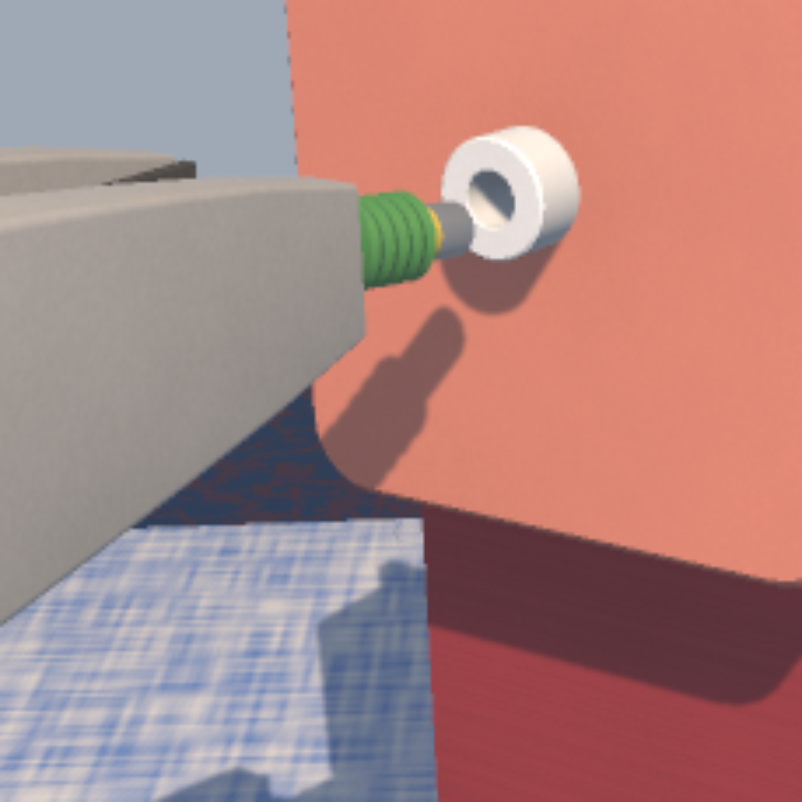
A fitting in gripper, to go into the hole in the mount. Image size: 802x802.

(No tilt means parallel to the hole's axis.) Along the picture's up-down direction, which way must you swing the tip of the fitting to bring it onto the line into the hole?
Upward
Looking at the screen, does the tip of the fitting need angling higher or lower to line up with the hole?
Higher
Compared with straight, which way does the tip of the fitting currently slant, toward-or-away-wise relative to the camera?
Toward the camera
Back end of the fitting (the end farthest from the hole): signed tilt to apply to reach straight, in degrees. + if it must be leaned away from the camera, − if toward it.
-3°
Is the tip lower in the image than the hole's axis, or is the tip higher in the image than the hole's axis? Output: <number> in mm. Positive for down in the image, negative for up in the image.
2
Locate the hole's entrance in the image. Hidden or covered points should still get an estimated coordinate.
x=489, y=200
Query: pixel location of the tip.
x=454, y=228
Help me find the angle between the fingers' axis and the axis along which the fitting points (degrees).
9 degrees
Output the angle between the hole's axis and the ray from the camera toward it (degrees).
39 degrees
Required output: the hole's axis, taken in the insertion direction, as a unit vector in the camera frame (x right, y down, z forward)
[0.56, -0.25, 0.79]
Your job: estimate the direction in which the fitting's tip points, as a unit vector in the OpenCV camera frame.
[0.64, -0.15, 0.76]
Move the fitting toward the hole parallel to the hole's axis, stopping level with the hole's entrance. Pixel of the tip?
x=487, y=217
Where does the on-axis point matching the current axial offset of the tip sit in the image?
x=456, y=210
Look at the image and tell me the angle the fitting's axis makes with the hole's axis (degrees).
8 degrees
